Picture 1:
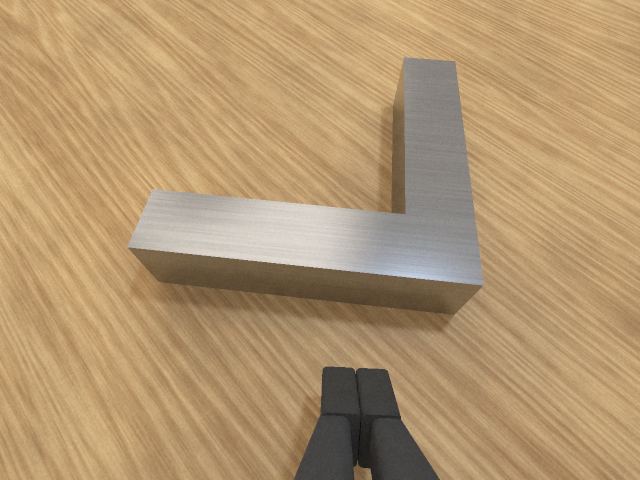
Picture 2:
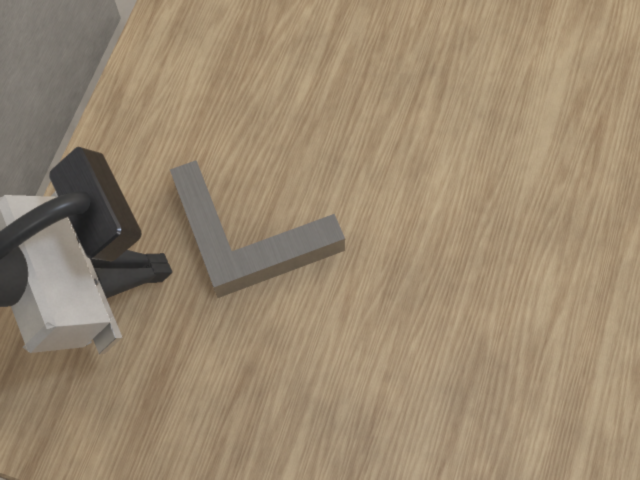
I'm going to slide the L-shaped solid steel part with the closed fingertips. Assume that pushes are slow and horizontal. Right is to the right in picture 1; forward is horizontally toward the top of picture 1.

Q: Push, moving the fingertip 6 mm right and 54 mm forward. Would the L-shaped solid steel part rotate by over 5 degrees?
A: No
